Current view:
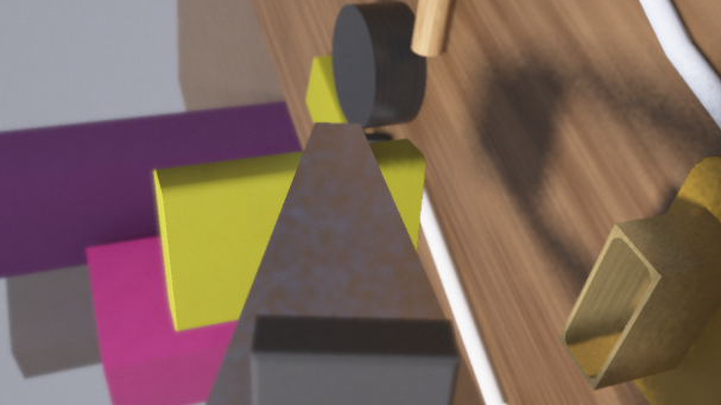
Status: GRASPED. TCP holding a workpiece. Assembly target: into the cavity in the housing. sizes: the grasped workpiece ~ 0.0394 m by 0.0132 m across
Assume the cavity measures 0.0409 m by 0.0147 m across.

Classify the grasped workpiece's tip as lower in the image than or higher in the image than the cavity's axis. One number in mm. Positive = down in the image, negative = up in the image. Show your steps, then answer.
Tip at (409,214), cavity at (603,311)
Gap along the axis ≈ 37.9 mm
Pushed straight in, it lands at (535,194)
Its miss has a component of 127.6 px up in the image
Scale that way ≈ 3.85 px/mm
Offset = 127.6 / 3.85 = 33.1 mm
Answer: -33.1
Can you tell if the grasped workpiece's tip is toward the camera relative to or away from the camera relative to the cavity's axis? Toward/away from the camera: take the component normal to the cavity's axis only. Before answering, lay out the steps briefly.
Tip at (409,214), cavity at (603,311)
Gap along the axis ≈ 37.9 mm
Pushed straight in, it lands at (535,194)
Its miss has a component of 41.1 px away from the camera
Scale that way ≈ 2.27 px/mm
Offset = 41.1 / 2.27 = 18.1 mm
Answer: away
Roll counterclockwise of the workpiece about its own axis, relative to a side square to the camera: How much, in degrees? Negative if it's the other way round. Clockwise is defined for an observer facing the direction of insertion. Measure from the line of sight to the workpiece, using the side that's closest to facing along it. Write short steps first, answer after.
Across its tip, its midline runs from (403,276) to (416,145)
Square to the camera, that would run from (421,289) to (397,139)
So it's rolled about 33° clockwise
Answer: -33
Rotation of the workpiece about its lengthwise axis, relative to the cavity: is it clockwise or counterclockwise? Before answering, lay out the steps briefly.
Across its tip, its midline runs from (403,276) to (416,145)
Matched to the cavity, that would run from (397,267) to (423,154)
So it's rolled about 12° counterclockwise
Answer: counterclockwise
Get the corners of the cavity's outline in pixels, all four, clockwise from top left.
(616,231), (655,276), (592,383), (562,339)
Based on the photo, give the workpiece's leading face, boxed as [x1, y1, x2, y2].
[394, 134, 427, 290]
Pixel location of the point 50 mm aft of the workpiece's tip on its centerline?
(218,244)
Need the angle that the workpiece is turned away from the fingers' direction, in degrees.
71°
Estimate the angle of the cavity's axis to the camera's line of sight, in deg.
54°
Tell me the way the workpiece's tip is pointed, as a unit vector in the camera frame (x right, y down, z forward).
[0.95, -0.15, 0.29]
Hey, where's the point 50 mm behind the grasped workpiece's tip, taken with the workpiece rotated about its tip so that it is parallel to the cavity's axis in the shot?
(218,246)
